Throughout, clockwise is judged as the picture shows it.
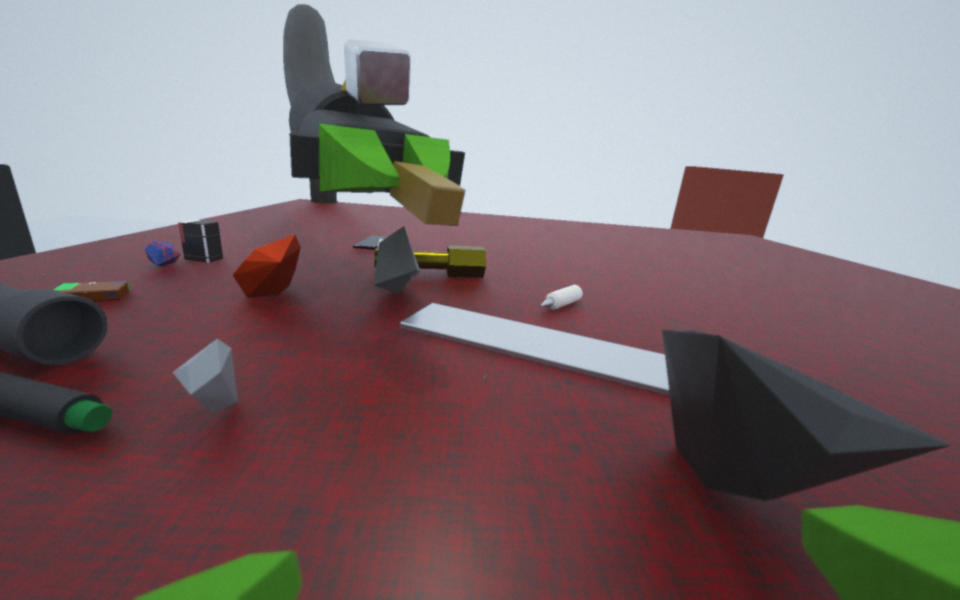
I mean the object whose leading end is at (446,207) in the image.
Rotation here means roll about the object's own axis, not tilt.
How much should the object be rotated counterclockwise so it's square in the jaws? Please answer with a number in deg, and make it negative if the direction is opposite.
4
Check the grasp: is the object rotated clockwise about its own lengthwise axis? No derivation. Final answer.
yes
